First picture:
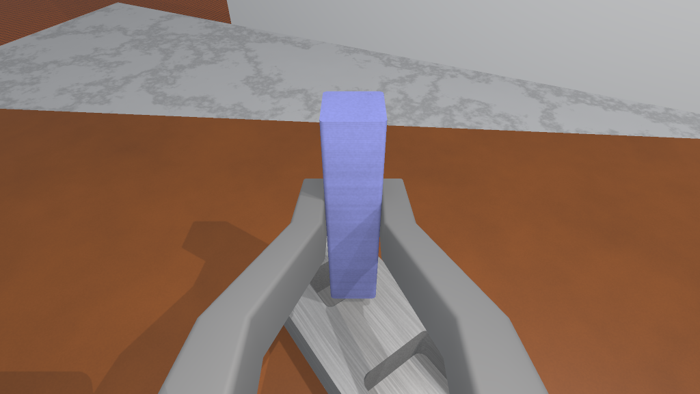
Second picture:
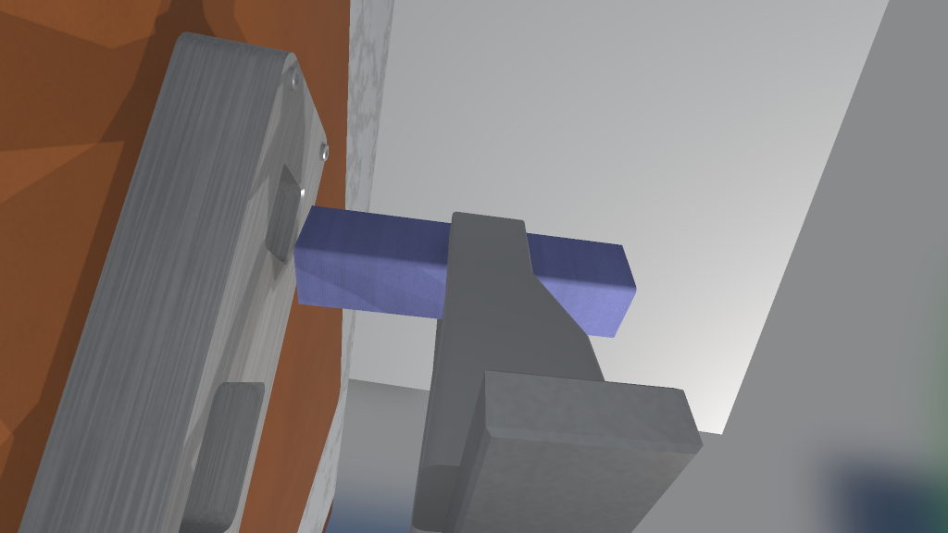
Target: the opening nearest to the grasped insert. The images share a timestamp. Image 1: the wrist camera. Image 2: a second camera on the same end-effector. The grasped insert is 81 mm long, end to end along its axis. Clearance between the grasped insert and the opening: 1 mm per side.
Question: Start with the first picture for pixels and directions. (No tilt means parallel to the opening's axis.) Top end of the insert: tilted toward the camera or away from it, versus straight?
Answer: Away
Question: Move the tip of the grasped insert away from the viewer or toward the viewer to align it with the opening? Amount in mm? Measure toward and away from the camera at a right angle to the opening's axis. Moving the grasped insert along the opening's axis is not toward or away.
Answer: away, 4 mm
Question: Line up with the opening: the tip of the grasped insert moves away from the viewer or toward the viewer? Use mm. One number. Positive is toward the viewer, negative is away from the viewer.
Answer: -4
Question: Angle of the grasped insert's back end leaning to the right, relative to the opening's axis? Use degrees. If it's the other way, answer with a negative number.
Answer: -1
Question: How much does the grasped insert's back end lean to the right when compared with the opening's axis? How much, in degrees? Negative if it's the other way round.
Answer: -1
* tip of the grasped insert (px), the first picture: (353, 279)
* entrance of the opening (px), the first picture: (335, 278)
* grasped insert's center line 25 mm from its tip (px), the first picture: (353, 239)
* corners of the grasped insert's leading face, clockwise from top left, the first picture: (332, 262), (374, 262), (375, 298), (330, 298)
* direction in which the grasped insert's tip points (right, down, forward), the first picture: [0.00, 0.76, 0.66]
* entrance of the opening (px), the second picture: (286, 215)
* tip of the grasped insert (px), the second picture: (305, 254)
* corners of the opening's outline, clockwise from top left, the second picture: (285, 160), (304, 191), (287, 264), (264, 243)
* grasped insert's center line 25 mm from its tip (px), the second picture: (406, 266)
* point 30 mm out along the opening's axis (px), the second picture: (407, 236)
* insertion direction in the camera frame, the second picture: [-0.98, -0.17, -0.07]
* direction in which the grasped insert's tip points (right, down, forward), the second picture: [-0.99, -0.12, -0.10]
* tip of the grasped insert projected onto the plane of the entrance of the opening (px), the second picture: (282, 250)
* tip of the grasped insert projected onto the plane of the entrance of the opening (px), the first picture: (353, 287)
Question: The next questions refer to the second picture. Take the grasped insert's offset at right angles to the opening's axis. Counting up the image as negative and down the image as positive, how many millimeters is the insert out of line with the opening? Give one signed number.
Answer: +9 mm
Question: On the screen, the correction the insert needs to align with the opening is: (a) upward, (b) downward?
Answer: (a) upward
